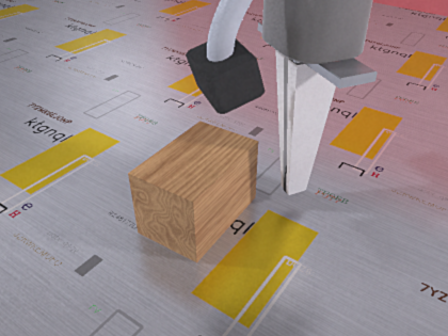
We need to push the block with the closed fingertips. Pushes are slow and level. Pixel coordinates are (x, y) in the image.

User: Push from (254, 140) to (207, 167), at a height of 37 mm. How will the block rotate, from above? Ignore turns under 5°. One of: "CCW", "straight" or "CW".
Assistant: straight

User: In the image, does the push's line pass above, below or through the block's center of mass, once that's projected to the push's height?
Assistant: Through it

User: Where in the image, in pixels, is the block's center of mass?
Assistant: (198, 186)

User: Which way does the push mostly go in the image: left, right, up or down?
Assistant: left
